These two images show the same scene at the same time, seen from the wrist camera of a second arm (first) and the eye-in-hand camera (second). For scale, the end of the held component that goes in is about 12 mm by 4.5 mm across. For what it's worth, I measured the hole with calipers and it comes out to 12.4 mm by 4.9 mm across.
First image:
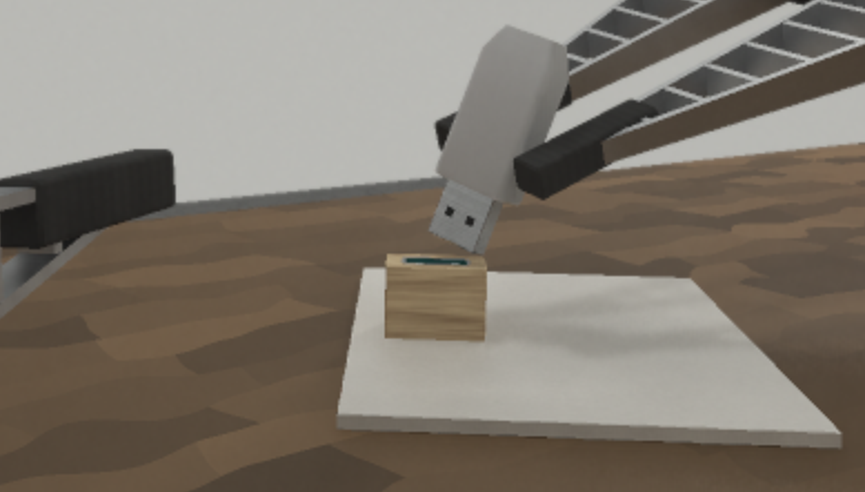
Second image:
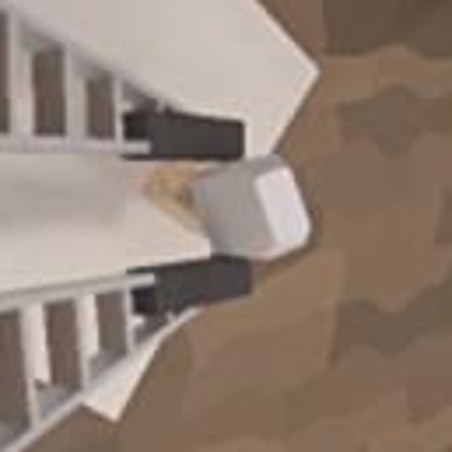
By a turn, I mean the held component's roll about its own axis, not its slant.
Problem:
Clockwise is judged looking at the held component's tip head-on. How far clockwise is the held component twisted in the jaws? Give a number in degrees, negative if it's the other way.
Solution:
+18

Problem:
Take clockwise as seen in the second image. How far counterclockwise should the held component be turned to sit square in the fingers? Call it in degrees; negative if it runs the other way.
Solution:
-18

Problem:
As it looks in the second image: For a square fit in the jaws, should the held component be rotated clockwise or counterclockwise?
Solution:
Clockwise

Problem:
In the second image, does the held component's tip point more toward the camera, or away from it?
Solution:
Away

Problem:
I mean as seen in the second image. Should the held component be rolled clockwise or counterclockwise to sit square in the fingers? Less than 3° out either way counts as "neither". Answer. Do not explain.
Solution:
Clockwise
